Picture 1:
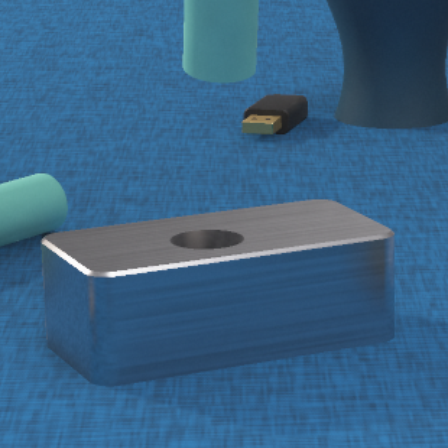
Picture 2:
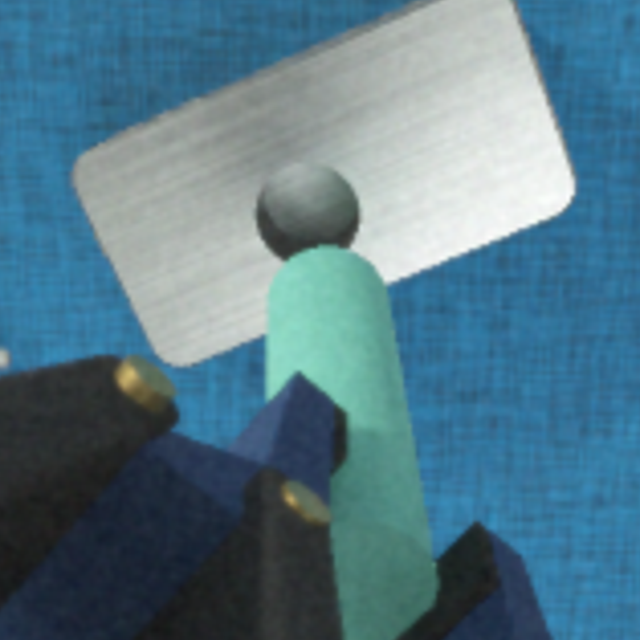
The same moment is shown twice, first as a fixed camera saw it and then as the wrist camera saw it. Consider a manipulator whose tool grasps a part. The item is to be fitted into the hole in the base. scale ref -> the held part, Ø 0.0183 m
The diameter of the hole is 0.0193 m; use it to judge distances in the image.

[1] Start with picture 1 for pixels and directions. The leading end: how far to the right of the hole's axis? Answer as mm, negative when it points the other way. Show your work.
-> Leading end at (219, 67), hole at (207, 239)
Gap along the axis ≈ 46.0 mm
Pushed straight in, it lands at (224, 244)
Its miss has a component of 17.3 px right
Scale that way ≈ 3.88 px/mm
Offset = 17.3 / 3.88 = 4.5 mm
Final answer: +4.5
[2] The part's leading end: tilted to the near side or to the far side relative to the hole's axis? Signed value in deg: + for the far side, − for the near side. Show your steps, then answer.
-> If it were straight, the part would be seen about 79° from end-on
It's seen about 66° from end-on
Its tail end leans 79 - 66 = 13° to the near side, so its leading end points to the far side
Final answer: +13
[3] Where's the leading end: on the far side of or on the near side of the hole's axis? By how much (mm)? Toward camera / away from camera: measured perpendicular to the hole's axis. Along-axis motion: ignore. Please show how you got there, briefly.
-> Leading end at (219, 67), hole at (207, 239)
Gap along the axis ≈ 46.0 mm
Pushed straight in, it lands at (224, 244)
Its miss has a component of 5.6 px to the near side
Scale that way ≈ 1.02 px/mm
Offset = 5.6 / 1.02 = 5.5 mm
Final answer: 5.5 mm to the near side
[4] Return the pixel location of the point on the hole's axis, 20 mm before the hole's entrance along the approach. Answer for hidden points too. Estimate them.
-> (204, 164)
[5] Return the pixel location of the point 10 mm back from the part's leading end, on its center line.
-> (220, 30)
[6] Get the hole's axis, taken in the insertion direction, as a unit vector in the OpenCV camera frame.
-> [0.00, 0.95, 0.31]
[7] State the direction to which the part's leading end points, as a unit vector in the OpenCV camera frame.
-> [-0.08, 0.85, 0.52]
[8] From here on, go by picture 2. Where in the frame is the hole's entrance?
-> (308, 215)
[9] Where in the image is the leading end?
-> (327, 303)
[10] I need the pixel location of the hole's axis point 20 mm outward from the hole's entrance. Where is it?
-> (304, 235)
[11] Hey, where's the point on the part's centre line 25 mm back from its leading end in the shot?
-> (335, 386)
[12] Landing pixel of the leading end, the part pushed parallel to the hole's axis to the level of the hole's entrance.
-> (332, 245)
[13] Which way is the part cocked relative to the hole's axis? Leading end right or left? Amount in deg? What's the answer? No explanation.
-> 3° left
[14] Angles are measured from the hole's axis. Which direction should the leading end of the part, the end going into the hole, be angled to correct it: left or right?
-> right
